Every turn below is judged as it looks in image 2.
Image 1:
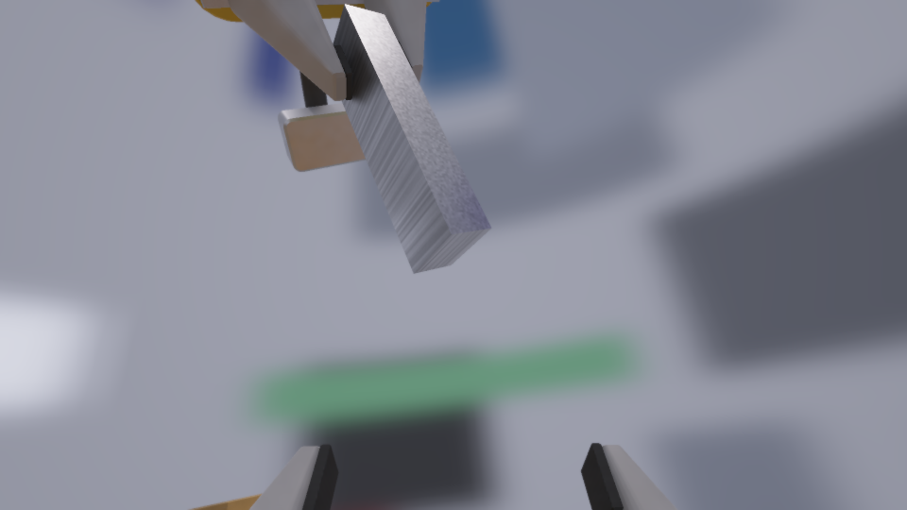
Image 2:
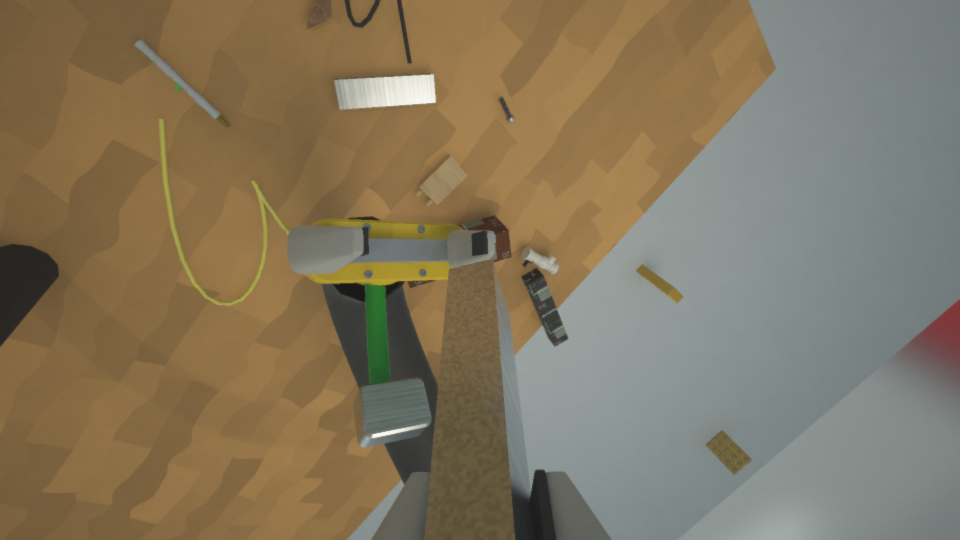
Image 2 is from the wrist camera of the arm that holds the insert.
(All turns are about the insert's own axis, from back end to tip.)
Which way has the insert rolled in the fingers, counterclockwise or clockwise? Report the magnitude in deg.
16 degrees counterclockwise

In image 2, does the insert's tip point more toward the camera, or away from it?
Away
